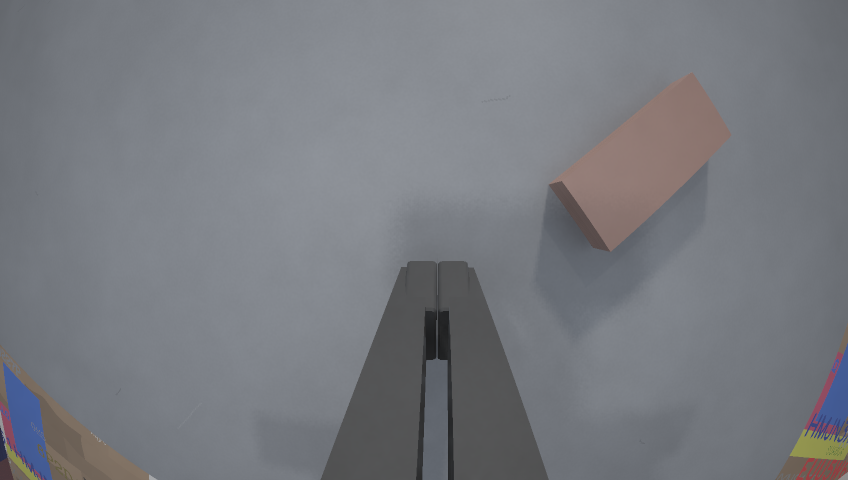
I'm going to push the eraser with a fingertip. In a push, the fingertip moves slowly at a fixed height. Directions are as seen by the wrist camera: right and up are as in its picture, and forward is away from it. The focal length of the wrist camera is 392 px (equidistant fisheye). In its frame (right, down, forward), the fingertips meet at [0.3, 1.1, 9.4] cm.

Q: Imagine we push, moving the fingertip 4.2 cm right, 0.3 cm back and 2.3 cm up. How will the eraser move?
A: It slides along with almost no turn.
